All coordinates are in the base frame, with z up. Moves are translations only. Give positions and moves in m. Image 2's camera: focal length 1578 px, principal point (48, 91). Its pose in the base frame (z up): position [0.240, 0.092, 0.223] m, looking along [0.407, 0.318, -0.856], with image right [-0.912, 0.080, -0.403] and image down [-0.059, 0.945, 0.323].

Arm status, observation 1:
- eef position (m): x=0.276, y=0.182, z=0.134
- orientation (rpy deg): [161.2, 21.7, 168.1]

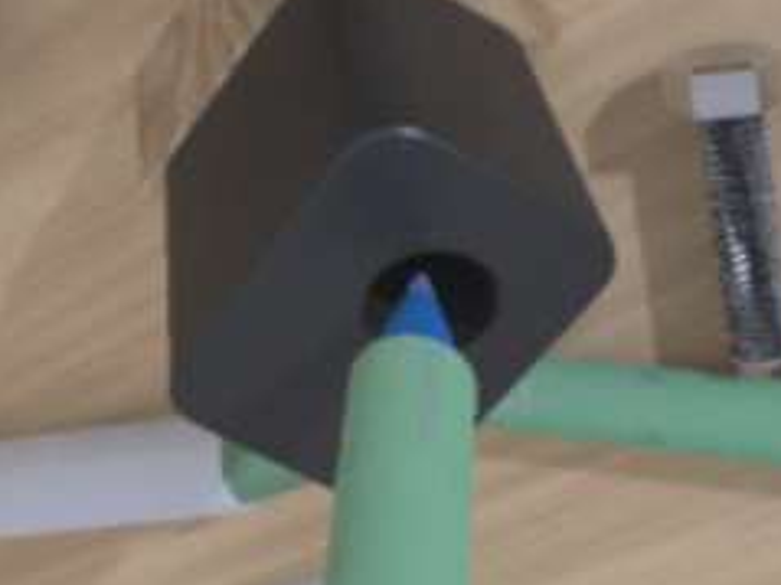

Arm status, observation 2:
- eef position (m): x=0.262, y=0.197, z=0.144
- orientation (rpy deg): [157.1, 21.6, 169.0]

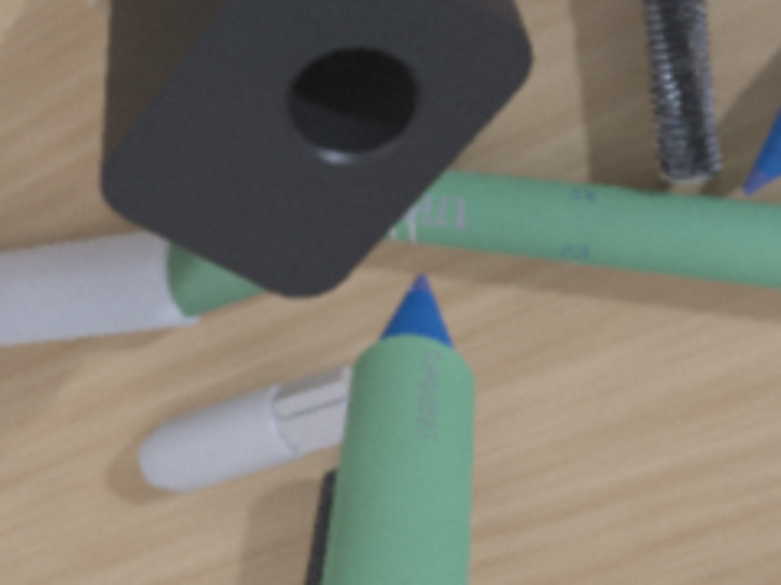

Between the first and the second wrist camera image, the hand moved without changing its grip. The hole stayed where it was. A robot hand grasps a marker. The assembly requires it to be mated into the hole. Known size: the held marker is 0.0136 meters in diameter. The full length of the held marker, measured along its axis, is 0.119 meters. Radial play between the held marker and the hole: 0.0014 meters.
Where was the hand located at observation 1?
x=0.276, y=0.182, z=0.134
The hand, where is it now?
x=0.262, y=0.197, z=0.144
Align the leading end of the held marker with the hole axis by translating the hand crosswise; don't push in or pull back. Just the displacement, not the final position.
x=0.005, y=-0.012, z=0.005
